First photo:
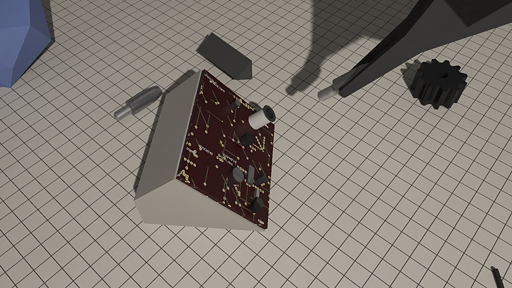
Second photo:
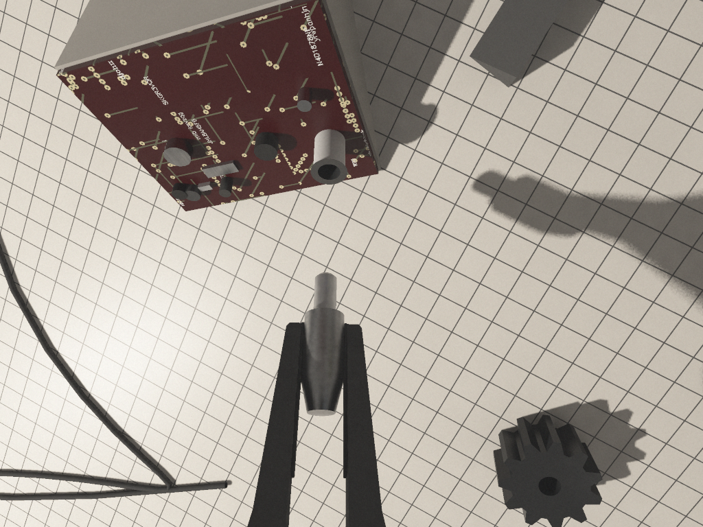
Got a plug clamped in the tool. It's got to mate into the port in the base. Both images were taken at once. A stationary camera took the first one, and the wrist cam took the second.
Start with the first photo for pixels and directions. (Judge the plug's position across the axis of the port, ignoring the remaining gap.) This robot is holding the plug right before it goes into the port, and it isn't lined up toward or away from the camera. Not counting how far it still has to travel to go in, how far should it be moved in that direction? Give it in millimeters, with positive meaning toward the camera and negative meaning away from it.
+2 mm
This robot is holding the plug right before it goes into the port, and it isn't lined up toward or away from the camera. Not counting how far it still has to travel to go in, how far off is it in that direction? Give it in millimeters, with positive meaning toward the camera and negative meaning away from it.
-2 mm
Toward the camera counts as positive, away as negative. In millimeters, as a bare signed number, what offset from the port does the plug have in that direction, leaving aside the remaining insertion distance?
-2
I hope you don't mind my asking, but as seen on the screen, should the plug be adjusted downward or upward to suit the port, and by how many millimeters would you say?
Upward, 5 mm
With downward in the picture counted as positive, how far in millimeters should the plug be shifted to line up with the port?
-5 mm
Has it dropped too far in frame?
Yes
